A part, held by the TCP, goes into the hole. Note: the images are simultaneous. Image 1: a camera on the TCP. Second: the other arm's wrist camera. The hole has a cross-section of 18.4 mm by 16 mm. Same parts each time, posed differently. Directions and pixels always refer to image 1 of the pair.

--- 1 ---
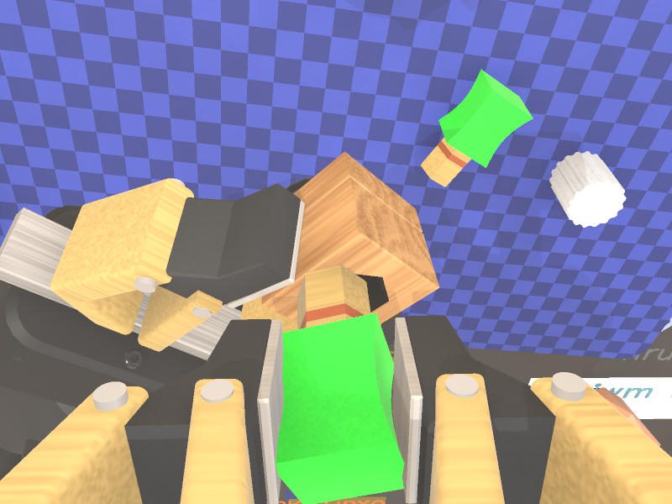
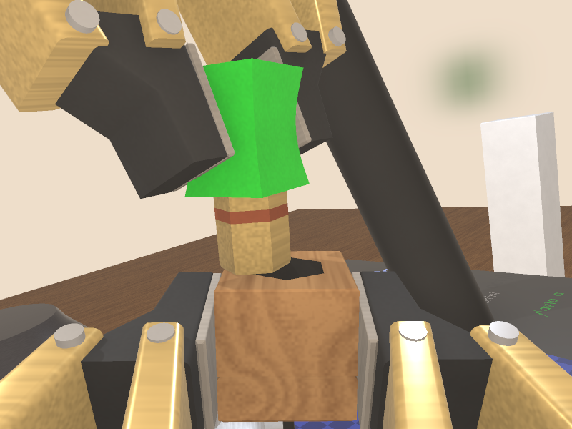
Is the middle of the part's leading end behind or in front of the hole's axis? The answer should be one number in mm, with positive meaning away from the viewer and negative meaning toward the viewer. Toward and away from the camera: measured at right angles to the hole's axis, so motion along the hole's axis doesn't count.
-5.4

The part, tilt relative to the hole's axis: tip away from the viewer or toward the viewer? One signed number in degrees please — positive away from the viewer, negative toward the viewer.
2

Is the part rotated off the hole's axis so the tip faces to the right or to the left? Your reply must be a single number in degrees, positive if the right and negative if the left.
2

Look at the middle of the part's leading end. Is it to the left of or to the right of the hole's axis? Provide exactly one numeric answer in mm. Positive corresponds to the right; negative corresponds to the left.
-4.3
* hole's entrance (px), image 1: (351, 297)
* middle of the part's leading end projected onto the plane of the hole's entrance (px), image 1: (330, 285)
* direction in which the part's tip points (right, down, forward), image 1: [-0.07, -0.71, 0.70]
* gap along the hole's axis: 0.6 mm

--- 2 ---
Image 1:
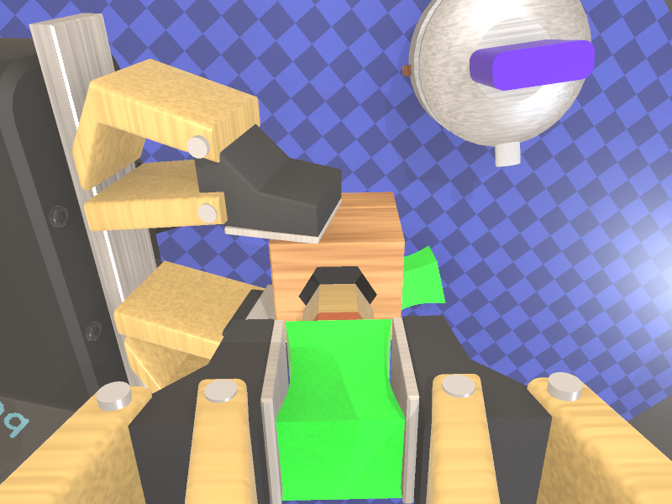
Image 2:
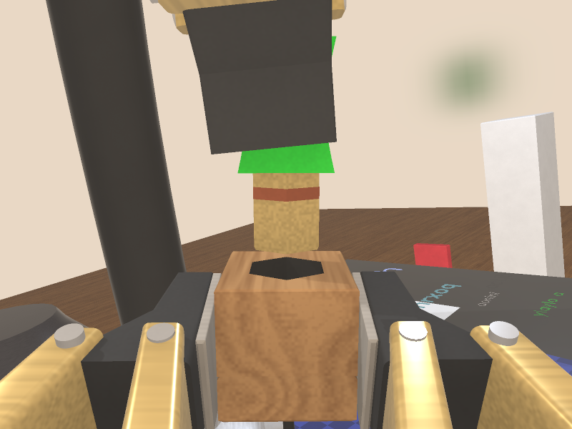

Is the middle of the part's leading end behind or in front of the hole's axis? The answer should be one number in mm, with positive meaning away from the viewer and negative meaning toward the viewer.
0.0

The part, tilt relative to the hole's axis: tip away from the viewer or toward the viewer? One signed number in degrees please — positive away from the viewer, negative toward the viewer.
0

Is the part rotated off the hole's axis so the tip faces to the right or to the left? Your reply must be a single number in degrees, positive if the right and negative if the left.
0

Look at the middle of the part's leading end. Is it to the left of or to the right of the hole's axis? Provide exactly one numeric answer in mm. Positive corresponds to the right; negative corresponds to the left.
0.0
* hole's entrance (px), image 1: (337, 295)
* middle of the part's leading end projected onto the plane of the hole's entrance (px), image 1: (337, 295)
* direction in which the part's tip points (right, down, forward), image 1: [-0.01, -0.51, 0.86]
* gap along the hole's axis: 5.0 mm

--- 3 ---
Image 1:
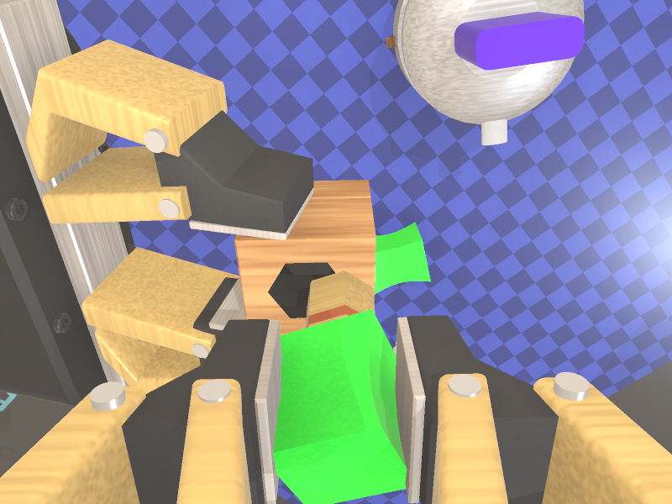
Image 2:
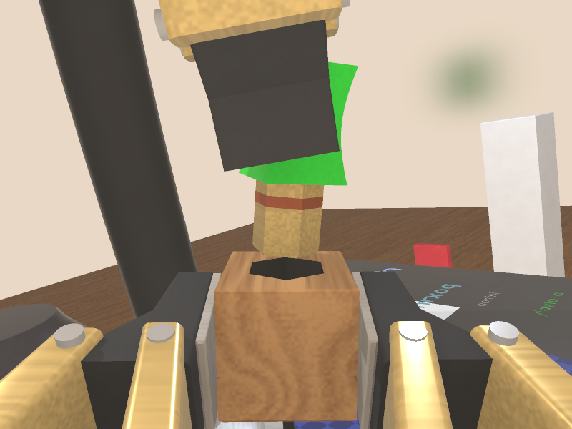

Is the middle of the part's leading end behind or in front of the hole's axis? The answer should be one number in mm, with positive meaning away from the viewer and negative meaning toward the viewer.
-0.6

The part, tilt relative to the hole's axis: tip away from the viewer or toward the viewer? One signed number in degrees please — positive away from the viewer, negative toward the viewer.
-4

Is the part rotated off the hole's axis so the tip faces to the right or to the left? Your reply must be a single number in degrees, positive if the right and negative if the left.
0

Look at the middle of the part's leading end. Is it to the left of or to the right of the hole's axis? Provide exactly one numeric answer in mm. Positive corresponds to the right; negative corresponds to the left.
7.1
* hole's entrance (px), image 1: (308, 291)
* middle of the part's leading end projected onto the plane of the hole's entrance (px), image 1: (339, 289)
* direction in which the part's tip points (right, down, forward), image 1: [-0.01, -0.63, 0.78]
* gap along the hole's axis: 2.3 mm

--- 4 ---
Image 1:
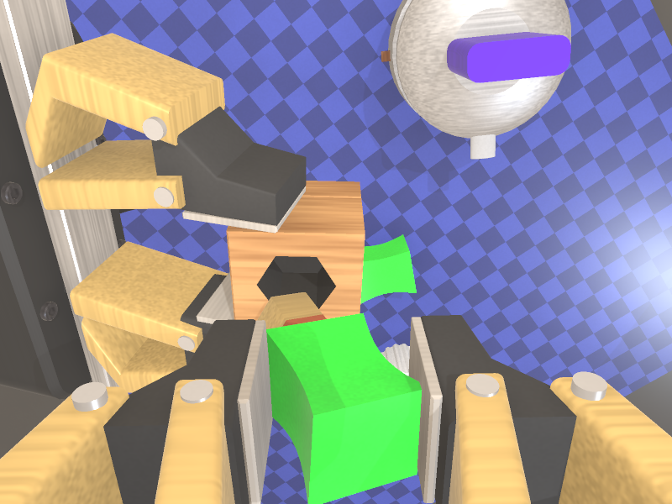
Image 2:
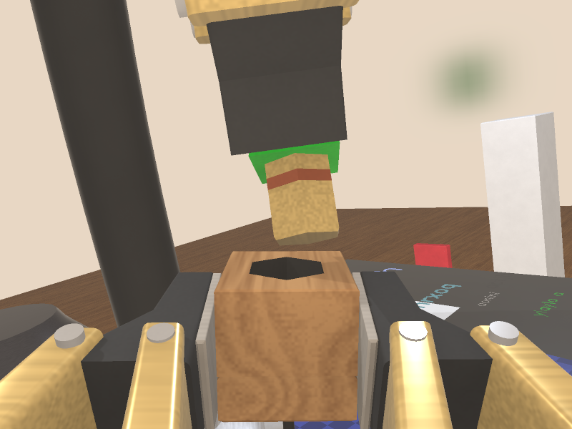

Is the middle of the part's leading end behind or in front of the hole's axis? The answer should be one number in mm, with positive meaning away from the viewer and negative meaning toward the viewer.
4.7

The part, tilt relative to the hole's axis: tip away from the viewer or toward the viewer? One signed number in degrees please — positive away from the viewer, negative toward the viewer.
10

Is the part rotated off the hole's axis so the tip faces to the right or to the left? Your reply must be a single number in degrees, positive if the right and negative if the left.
-22

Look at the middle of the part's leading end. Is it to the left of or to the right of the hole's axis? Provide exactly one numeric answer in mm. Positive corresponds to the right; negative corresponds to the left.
-1.4
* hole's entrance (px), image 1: (296, 285)
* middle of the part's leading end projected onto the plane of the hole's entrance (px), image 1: (288, 301)
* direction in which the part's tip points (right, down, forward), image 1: [-0.40, -0.39, 0.83]
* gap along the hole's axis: 7.0 mm

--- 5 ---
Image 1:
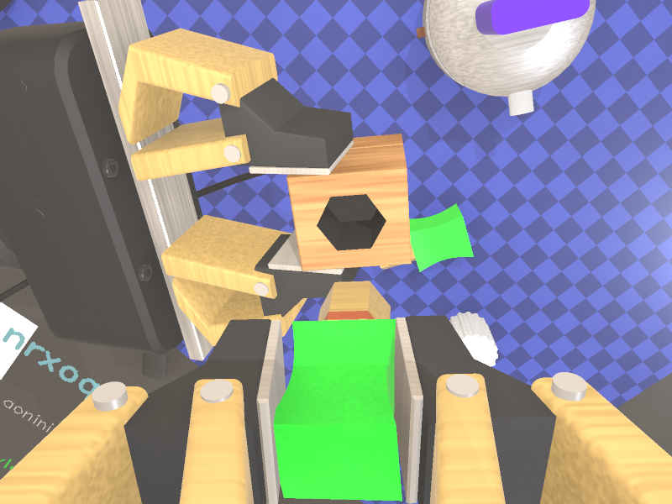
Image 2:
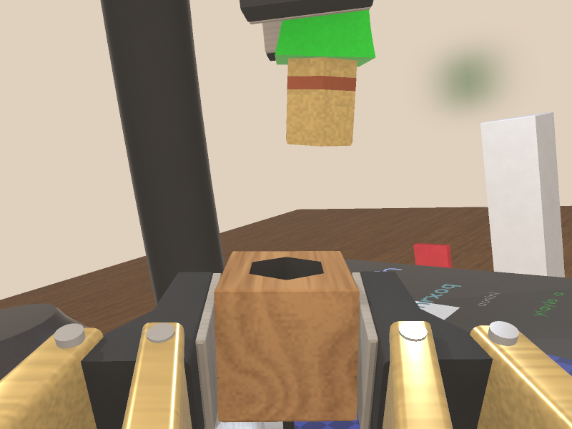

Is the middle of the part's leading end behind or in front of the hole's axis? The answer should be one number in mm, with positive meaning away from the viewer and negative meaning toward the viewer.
6.7

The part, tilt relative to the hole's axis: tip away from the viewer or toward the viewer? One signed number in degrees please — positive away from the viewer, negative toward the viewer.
-2

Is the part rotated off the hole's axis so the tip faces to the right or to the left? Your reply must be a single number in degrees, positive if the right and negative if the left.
3

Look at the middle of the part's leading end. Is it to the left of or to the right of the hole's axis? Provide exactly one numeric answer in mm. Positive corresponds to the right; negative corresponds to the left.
2.0
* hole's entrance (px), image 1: (351, 223)
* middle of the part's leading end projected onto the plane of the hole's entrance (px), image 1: (357, 245)
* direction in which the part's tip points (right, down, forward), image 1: [0.10, -0.53, 0.84]
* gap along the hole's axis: 27.2 mm

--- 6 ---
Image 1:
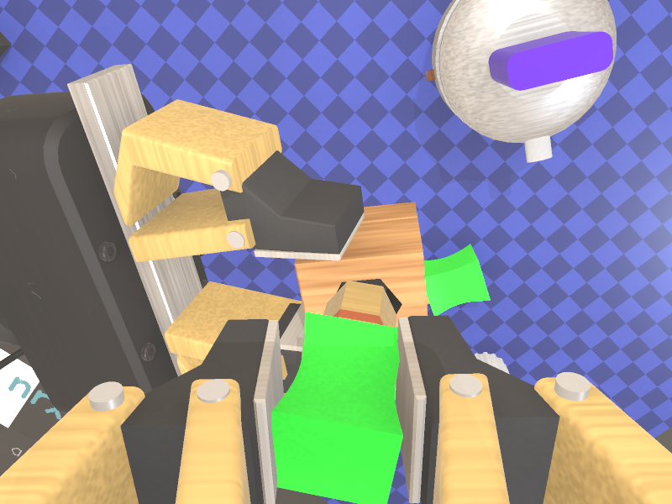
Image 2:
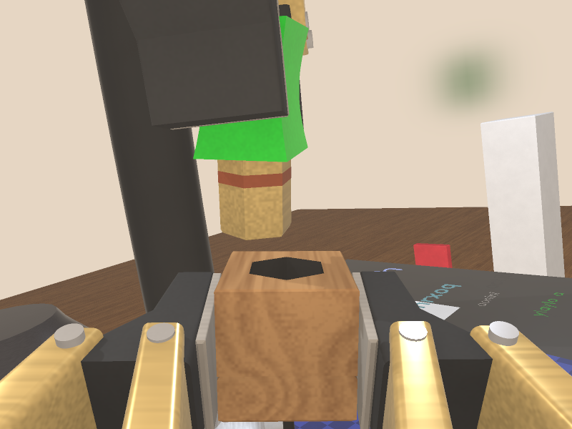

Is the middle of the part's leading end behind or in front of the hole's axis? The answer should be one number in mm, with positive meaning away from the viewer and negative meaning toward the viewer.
-6.5

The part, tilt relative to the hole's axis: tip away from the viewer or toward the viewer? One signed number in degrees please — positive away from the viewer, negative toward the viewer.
-1

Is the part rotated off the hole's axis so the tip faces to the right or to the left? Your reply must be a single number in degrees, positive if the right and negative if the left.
6

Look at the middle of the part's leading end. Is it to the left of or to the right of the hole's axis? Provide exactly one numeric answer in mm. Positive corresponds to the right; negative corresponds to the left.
-0.6
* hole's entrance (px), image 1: (364, 307)
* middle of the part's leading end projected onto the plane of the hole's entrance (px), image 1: (362, 285)
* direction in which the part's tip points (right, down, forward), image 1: [0.15, -0.52, 0.84]
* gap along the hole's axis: 8.6 mm
